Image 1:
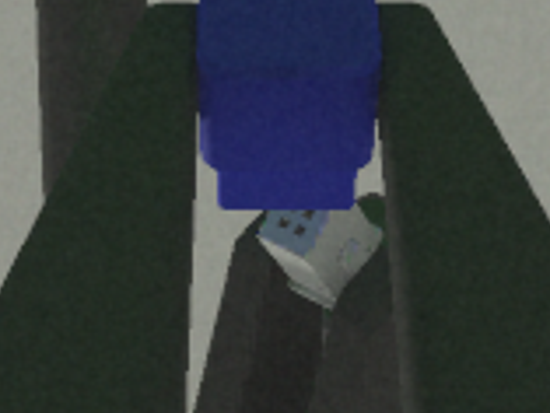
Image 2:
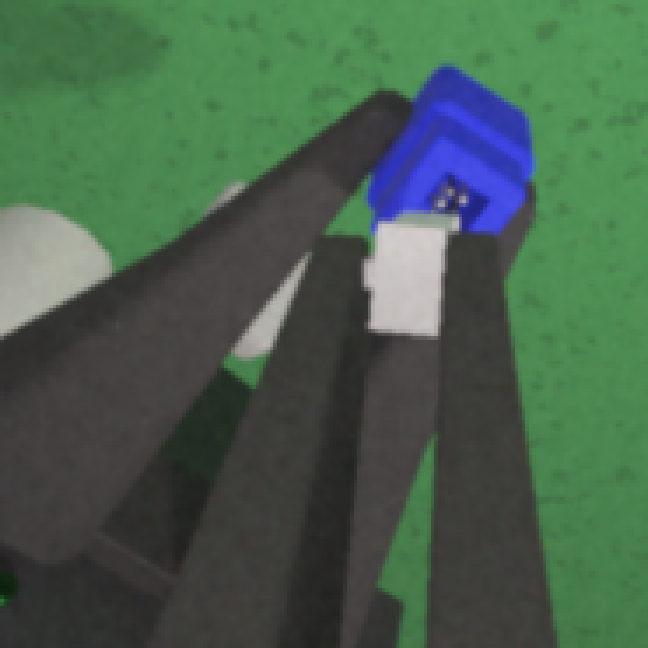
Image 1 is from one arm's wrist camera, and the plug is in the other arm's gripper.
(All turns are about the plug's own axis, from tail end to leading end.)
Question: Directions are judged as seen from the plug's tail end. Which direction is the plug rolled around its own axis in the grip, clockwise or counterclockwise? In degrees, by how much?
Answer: Clockwise, 6°
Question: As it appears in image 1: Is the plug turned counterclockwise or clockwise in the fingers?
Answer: Counterclockwise
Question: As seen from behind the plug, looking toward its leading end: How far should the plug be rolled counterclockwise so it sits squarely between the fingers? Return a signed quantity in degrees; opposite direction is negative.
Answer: 6
